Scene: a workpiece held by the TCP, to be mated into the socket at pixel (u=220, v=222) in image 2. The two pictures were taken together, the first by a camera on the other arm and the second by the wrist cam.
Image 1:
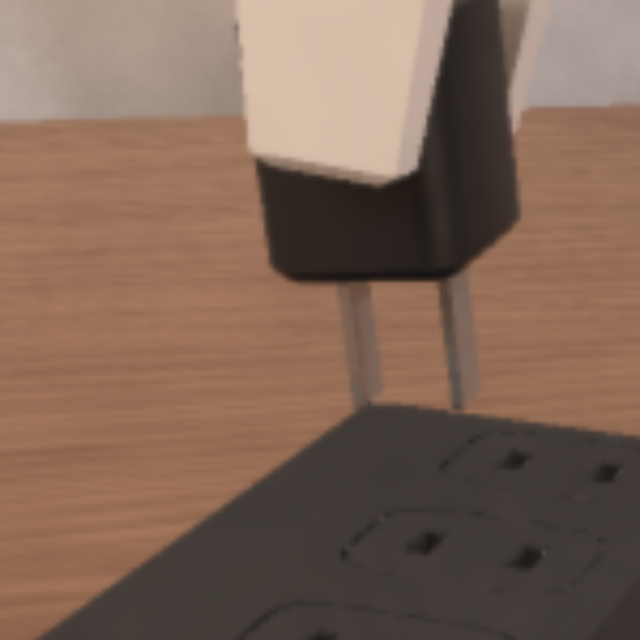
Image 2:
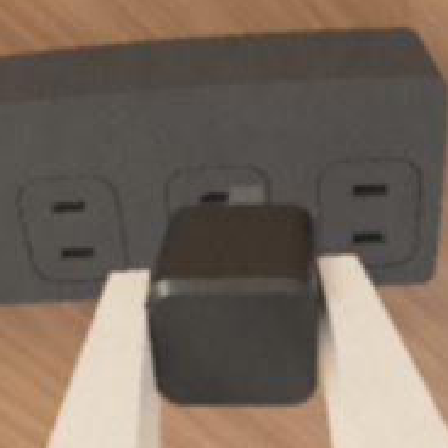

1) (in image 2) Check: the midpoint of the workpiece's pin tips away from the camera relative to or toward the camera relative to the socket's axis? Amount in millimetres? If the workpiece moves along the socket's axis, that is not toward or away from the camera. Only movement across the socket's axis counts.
toward, 10.5 mm
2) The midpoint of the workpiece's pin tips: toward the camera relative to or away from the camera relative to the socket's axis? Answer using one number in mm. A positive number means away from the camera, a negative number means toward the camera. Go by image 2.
-10.5
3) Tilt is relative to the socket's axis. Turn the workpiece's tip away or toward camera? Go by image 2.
toward
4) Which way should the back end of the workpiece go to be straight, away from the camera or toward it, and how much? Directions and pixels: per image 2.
Away from the camera, 7 degrees.
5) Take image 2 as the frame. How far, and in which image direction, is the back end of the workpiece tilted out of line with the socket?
4° to the left
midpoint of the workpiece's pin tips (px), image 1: (417,401)
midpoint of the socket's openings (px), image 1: (475,549)
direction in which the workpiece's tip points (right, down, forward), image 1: [0.10, 0.92, 0.38]
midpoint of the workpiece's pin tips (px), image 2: (248,218)
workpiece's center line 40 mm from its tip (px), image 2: (235,321)
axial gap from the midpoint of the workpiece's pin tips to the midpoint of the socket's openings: 15.1 mm
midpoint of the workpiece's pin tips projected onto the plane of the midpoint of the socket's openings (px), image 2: (246,181)
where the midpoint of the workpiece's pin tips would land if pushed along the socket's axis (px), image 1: (414,519)
